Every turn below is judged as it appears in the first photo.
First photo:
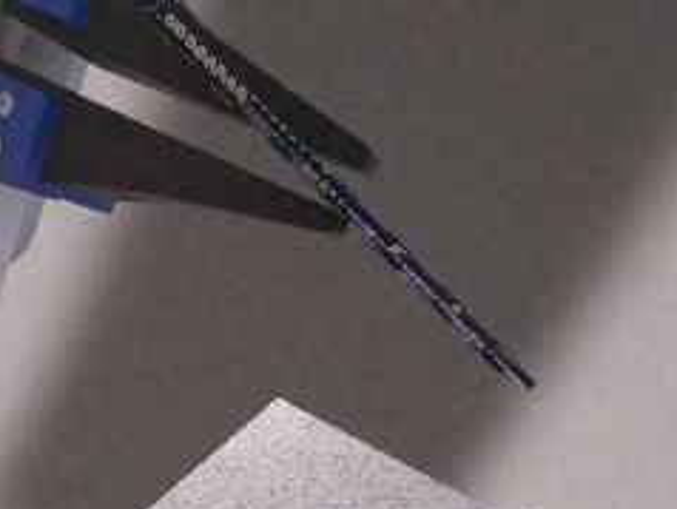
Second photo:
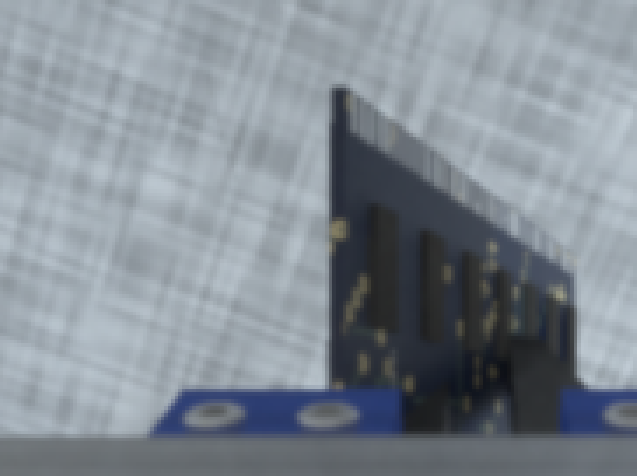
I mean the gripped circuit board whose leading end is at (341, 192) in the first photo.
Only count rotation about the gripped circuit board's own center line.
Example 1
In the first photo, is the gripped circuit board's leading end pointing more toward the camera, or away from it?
Toward

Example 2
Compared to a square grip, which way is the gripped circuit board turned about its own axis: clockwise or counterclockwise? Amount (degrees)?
Clockwise, 17 degrees
